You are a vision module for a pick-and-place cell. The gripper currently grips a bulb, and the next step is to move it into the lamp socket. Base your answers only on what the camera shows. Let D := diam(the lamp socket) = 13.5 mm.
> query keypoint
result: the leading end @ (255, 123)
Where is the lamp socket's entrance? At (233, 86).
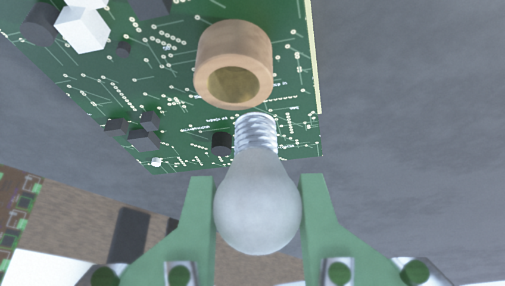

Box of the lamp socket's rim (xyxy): [206, 66, 259, 103]
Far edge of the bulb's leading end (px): (254, 134)
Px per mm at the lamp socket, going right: 4.0
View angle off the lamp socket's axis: 47°
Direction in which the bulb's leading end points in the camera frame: [-0.02, -0.85, 0.53]
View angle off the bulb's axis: 54°
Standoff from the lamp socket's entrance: 1 mm
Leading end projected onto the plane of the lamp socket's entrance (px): (255, 119)
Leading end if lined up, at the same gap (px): (233, 89)
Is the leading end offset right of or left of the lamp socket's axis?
Right
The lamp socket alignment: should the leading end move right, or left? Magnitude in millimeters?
Left, 6 mm
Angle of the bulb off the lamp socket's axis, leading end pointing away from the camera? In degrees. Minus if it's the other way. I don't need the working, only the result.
-1
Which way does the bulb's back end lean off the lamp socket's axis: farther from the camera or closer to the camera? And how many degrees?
Farther, 1°
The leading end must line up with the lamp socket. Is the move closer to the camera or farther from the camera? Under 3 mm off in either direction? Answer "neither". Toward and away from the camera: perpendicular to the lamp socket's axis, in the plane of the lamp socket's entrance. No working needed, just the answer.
Closer
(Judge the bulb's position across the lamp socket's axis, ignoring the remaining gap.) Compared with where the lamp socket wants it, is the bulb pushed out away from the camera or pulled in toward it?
Pushed out
